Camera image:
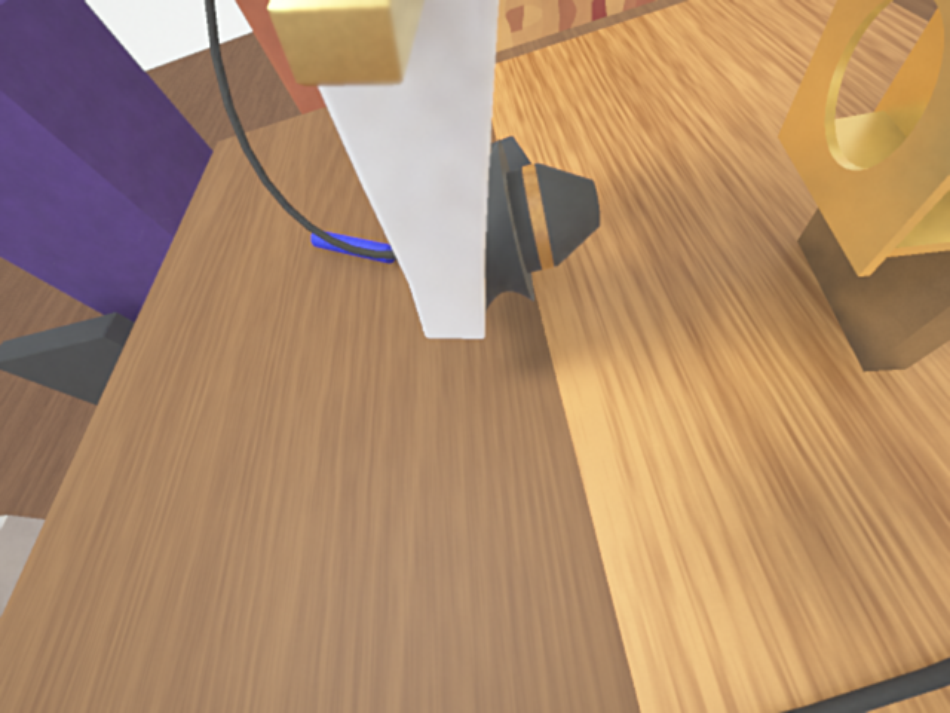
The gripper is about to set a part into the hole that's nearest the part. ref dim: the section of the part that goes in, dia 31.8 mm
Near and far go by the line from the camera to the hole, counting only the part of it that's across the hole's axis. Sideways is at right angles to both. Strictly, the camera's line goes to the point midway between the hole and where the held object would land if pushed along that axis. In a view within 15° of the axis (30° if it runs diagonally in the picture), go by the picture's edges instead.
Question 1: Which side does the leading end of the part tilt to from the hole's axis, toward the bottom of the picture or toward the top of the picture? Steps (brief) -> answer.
Leading end at (596, 203)
30 mm back along its center line: (501, 228)
If it were straight, that would be at (500, 218)
The difference has a component of 10.2 px toward the bottom of the picture
At about 3.22 px/mm, that's 10.2 / 3.22 = 3.2 mm
Its tail end leans asin(3.2 / 30) = 6° that way, so its leading end points toward the top of the picture
So: Up
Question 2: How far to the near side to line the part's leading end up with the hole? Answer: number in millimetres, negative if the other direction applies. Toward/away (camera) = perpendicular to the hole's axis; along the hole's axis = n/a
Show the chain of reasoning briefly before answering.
Leading end at (596, 203), hole at (873, 89)
Gap along the axis ≈ 59.4 mm
Pushed straight in, it lands at (821, 168)
Its miss has a component of 39.8 px to the far side
Scale that way ≈ 2.75 px/mm
Offset = 39.8 / 2.75 = 14.5 mm
So: 14.5
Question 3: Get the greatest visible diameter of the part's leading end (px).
47 px
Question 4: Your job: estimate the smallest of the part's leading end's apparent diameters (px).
6 px
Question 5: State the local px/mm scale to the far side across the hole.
3.4
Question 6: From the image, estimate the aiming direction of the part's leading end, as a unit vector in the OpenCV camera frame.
[0.95, -0.18, -0.24]
